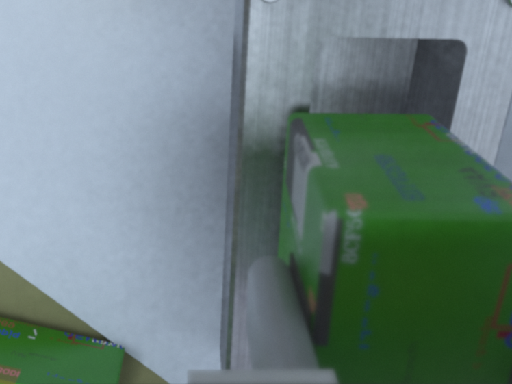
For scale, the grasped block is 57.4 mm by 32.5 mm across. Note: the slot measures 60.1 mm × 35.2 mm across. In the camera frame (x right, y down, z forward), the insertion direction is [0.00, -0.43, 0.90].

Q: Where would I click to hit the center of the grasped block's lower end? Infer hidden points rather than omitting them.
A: (345, 226)
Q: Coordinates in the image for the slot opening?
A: (373, 162)
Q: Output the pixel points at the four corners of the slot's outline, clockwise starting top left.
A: (317, 36), (470, 39), (420, 268), (293, 265)
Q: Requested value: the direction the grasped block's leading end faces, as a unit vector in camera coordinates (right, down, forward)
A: [0.04, -0.45, 0.89]
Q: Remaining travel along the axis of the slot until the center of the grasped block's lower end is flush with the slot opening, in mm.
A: 10 mm
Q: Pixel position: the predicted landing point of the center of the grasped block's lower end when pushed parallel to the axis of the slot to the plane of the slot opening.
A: (336, 211)
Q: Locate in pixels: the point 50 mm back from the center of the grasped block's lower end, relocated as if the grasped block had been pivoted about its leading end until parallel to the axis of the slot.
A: (413, 349)
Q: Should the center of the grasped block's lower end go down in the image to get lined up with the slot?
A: No
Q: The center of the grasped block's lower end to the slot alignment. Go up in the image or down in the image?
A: Up
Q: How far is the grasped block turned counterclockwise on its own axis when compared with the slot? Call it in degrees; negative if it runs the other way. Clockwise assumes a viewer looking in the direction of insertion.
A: 1
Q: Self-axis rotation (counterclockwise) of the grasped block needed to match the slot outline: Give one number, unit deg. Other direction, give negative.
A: -1
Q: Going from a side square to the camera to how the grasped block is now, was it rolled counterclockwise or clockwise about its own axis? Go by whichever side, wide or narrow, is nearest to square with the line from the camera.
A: Clockwise
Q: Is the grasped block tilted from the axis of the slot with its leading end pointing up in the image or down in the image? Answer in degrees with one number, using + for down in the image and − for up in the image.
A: -1
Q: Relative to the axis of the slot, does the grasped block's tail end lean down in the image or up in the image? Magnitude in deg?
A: Down, 1°
